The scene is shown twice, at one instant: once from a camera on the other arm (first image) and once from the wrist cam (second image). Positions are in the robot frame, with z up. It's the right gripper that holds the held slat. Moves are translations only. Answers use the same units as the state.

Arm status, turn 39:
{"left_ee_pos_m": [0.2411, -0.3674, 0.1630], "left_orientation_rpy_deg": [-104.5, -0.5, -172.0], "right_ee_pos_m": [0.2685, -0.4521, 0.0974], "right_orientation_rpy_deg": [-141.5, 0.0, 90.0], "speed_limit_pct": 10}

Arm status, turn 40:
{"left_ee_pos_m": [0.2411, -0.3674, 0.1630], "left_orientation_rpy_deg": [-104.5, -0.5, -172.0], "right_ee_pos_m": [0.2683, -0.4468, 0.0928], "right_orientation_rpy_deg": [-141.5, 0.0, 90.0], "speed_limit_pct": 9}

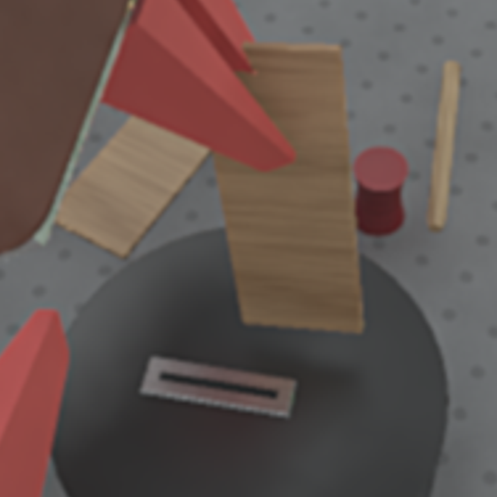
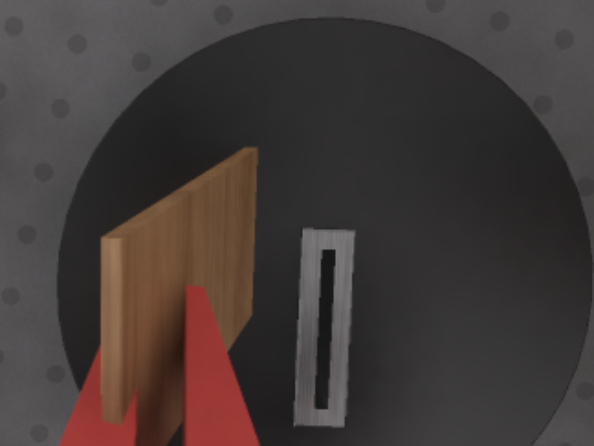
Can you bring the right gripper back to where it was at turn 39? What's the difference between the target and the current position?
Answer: [0.0002, -0.0053, 0.0046]

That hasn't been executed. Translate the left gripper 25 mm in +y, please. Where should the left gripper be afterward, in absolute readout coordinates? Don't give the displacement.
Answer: [0.2411, -0.3424, 0.1630]
